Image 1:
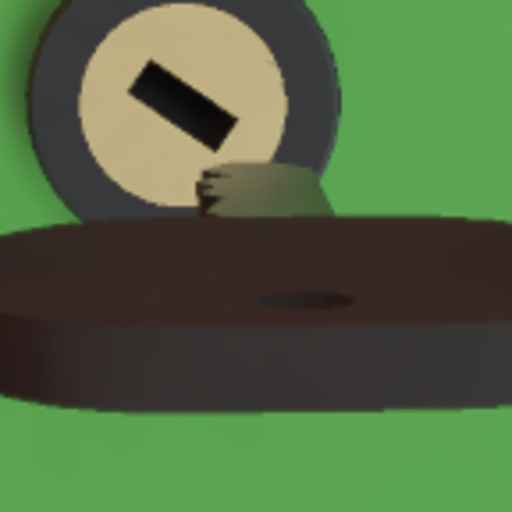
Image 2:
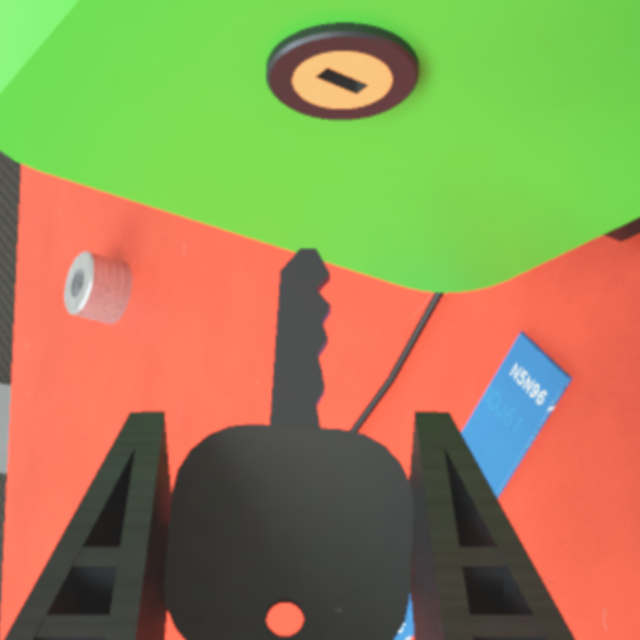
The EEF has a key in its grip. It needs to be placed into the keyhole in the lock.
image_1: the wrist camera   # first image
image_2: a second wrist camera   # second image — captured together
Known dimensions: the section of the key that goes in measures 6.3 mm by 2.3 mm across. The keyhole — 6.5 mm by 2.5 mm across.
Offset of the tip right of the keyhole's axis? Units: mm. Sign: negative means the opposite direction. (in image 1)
4.0
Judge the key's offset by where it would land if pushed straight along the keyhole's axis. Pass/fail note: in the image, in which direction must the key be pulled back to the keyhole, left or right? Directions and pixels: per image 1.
Left
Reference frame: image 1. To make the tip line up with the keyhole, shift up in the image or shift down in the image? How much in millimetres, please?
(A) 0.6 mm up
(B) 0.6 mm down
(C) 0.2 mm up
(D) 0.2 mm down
A
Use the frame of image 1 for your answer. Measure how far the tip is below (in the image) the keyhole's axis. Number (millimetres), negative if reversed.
0.6
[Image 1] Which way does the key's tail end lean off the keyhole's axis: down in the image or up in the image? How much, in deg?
Up, 1°
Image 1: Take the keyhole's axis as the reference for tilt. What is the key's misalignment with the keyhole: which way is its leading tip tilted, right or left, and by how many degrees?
Left, 3 degrees
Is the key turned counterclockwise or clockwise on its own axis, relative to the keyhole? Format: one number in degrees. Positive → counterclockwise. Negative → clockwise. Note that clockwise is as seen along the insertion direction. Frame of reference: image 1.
35
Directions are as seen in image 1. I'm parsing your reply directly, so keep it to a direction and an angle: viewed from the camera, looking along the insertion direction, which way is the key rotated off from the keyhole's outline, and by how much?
counterclockwise 35°
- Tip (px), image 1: [249, 183]
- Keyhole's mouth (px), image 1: [183, 105]
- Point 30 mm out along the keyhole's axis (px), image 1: [169, 193]
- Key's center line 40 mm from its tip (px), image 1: [299, 327]
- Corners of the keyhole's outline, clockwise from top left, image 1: [150, 57], [240, 119], [215, 153], [125, 92]
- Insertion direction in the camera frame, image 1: [-0.01, -0.17, 0.98]
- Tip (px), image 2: [308, 252]
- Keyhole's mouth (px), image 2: [342, 80]
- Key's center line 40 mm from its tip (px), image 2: [286, 591]
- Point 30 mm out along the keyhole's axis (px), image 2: [342, 306]
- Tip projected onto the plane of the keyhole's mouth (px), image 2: [309, 77]
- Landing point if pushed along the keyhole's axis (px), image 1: [250, 116]
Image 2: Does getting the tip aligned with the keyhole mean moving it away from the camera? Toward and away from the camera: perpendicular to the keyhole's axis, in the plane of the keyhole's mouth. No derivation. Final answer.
Yes
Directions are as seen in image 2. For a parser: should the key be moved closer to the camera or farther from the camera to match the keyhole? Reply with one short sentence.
It should be moved farther from the camera.
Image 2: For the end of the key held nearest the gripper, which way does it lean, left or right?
left
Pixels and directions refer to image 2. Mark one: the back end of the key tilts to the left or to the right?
left
